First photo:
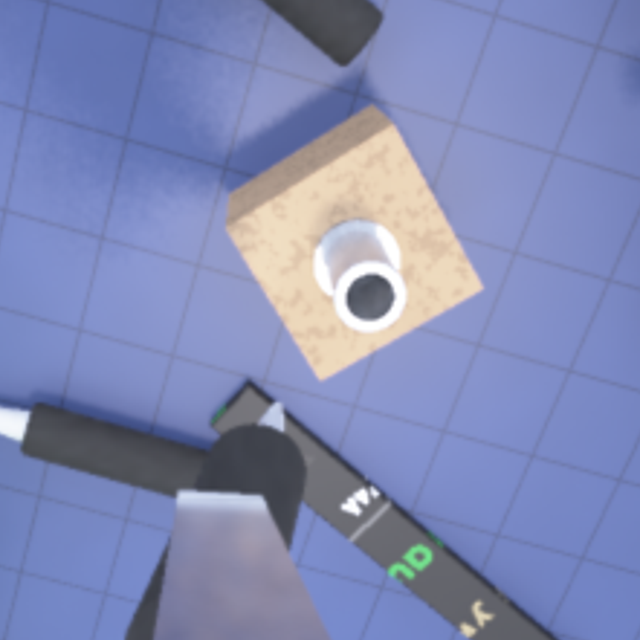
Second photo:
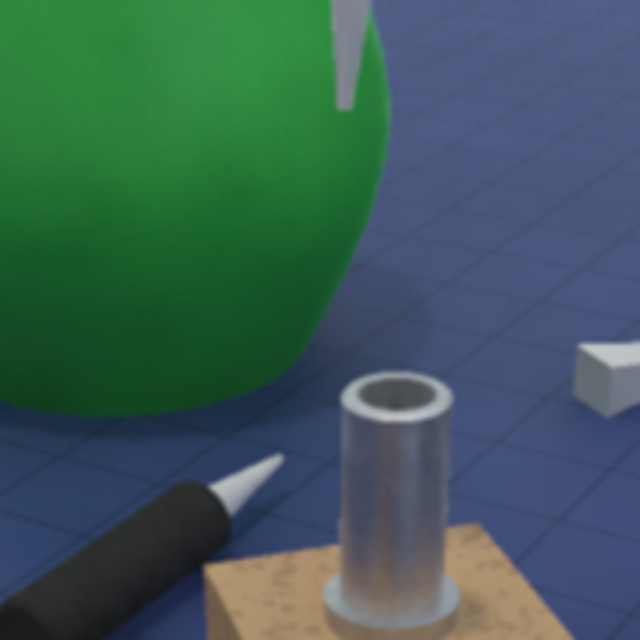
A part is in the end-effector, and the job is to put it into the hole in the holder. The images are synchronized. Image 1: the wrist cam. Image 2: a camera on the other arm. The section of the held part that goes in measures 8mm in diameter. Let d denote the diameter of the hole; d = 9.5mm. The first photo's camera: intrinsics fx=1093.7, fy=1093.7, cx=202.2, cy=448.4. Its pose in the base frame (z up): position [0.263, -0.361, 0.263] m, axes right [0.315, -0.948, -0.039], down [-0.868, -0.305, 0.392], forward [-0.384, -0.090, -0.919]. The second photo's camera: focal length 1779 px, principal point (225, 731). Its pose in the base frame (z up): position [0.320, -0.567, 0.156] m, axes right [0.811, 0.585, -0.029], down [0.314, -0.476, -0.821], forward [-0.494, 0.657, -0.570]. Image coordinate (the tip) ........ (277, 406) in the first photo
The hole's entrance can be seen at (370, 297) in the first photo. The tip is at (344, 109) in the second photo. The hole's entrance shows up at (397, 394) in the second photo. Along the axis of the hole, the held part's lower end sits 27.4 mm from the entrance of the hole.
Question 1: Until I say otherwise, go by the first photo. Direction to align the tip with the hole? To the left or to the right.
right

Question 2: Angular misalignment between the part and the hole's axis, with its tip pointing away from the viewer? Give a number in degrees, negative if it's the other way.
3

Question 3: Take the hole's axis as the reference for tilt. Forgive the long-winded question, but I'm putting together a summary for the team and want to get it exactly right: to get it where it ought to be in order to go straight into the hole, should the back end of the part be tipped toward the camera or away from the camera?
Away

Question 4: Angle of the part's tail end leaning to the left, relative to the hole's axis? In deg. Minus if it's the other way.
7

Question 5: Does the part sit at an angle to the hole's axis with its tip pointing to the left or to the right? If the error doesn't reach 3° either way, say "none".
right

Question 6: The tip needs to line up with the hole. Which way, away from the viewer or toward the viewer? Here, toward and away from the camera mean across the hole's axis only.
toward

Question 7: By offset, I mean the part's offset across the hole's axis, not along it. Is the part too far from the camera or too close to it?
Too far from the camera, by 6.6 mm.

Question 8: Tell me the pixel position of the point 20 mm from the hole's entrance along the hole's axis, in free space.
(382, 329)

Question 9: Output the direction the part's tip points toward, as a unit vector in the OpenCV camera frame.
[0.18, -0.37, 0.91]

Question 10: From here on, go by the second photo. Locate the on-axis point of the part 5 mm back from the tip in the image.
(347, 64)

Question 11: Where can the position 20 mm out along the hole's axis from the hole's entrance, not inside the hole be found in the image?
(401, 226)

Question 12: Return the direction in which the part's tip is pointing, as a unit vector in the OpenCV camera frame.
[-0.03, 0.89, 0.46]

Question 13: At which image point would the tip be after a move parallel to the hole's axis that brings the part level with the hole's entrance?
(342, 331)

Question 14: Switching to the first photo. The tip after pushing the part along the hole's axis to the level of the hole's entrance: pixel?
(274, 354)

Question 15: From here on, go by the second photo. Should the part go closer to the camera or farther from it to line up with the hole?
Closer

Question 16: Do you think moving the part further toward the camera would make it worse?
No
